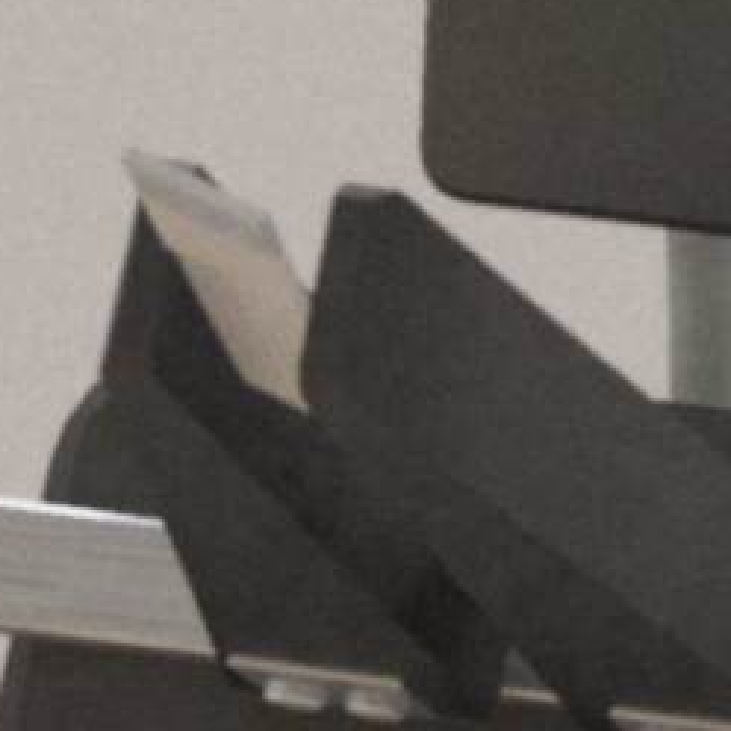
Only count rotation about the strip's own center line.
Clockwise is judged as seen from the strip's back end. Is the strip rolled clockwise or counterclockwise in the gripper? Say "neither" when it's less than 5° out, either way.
Counterclockwise
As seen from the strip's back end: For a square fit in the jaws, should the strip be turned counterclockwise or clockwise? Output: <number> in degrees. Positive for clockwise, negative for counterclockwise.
20
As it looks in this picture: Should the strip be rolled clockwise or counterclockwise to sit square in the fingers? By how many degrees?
20° counterclockwise
